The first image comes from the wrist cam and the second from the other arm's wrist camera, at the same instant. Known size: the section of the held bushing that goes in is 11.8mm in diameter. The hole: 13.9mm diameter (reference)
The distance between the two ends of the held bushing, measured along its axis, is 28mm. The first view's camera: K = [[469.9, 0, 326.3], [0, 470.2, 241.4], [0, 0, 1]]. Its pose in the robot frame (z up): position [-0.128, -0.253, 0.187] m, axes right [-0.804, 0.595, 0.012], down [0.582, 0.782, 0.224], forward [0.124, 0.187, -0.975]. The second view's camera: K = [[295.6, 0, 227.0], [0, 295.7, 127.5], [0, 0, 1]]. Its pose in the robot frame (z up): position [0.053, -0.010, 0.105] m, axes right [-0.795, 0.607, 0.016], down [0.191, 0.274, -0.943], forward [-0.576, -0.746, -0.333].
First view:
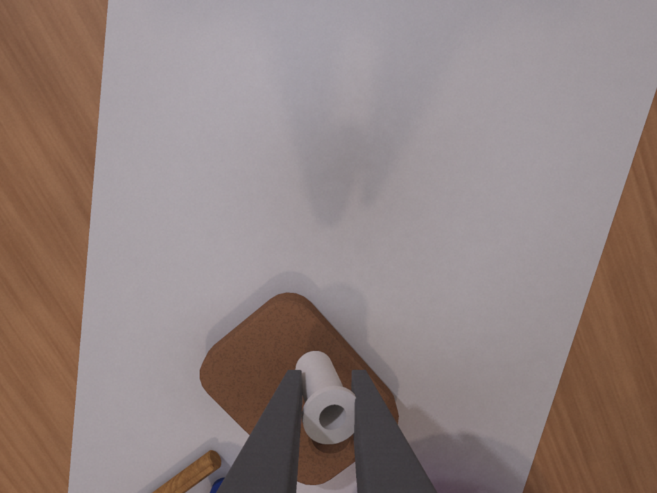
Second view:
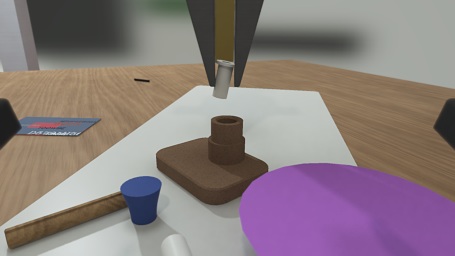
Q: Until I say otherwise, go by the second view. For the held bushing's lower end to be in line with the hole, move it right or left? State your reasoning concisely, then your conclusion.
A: Leading end at (219, 96), hole at (226, 119)
Gap along the axis ≈ 8.9 mm
Pushed straight in, it lands at (219, 107)
Its miss has a component of 7.7 px left
Scale that way ≈ 1.33 px/mm
Offset = 7.7 / 1.33 = 5.8 mm
Answer: right
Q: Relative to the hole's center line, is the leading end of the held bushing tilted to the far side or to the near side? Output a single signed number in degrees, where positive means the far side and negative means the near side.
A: 0
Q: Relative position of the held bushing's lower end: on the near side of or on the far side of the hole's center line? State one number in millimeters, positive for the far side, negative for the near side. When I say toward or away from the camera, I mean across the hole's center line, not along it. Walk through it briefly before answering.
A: The second view: leading end at (219, 96), hole at (226, 119)
The first view: leading end at (313, 368), hole at (330, 438)
Let g be the gap along the axis, d the offset away from the second view's camera, and s the offset to the right in the second view
s ≈ -5.8 mm
In the second view it looks 18.3 mm out along the axis: 0.95 g + 0.31 d = 18.3
In the first view it looks -20.8 mm out along the axis: 0.58 g - 0.81 d + 0.03 s = -20.8
Solving: g = 8.9 mm, d = 31.8 mm
Answer: 31.8
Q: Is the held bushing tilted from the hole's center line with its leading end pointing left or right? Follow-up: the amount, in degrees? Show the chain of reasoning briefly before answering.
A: Leading end at (219, 96)
20 mm back along its center line: (224, 72)
If it were straight, that would be at (219, 71)
The difference has a component of 5.1 px right
At about 1.29 px/mm, that's 5.1 / 1.29 = 4.0 mm
Its back end leans asin(4.0 / 20) = 12° that way, so its leading end points left
Answer: 12 degrees left
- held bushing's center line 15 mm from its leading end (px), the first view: (323, 392)
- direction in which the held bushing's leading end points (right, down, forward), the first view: [-0.21, -0.21, 0.95]
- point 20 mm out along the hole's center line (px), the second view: (227, 92)
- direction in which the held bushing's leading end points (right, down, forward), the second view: [-0.21, 0.92, 0.32]
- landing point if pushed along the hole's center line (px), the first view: (314, 355)
